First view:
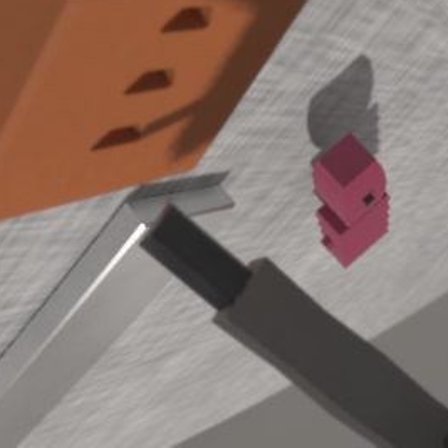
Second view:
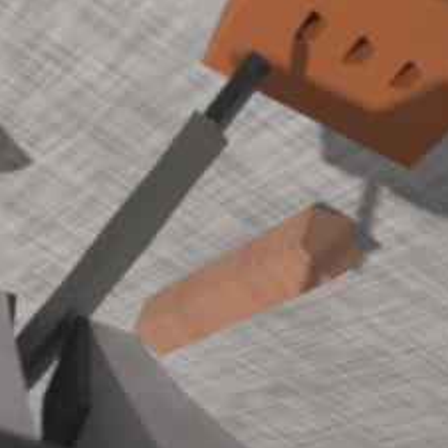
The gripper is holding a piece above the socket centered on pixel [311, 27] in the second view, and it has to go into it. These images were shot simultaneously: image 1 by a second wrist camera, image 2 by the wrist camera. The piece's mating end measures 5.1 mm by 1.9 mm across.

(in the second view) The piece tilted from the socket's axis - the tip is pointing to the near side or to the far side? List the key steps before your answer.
If it were straight, the piece would be seen about 50° from end-on
It's seen about 79° from end-on
Its rear end leans 79 - 50 = 29° to the far side, so its tip points to the near side
=> near side
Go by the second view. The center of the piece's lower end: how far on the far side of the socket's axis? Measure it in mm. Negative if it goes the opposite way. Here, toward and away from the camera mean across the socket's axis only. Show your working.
The second view: tip at (263, 60), socket at (311, 27)
The first view: tip at (157, 220), socket at (119, 136)
Let g be the gap along the axis, d the offset away from the second view's camera, and s the offset to the right in the second view
s ≈ -4.1 mm
In the second view it looks 5.3 mm out along the axis: 0.74 g + 0.68 d + 0.02 s = 5.3
In the first view it looks -1.9 mm across the axis (right is positive): 0.79 d + 0.61 s = -1.9
Solving: g = 6.6 mm, d = 0.8 mm
=> 0.8
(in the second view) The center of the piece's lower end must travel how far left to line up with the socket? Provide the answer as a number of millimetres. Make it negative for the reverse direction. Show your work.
Tip at (263, 60), socket at (311, 27)
Gap along the axis ≈ 6.6 mm
Pushed straight in, it lands at (277, 20)
Its miss has a component of 34.8 px left
Scale that way ≈ 8.5 px/mm
Offset = 34.8 / 8.5 = 4.1 mm
=> -4.1
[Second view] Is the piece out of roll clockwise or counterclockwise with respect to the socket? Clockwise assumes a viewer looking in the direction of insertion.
counterclockwise
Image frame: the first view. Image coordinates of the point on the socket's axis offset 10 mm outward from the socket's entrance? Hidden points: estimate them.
(190, 225)
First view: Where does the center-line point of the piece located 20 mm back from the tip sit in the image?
(323, 357)
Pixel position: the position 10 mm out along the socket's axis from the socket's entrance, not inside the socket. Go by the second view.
(290, 91)
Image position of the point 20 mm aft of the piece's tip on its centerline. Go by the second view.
(155, 200)
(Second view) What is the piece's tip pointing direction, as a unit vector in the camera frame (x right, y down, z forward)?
[0.62, -0.79, 0.00]
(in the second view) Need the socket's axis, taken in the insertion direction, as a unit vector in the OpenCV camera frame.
[0.40, -0.75, 0.52]
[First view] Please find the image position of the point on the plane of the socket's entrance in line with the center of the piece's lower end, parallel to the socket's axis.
(113, 164)
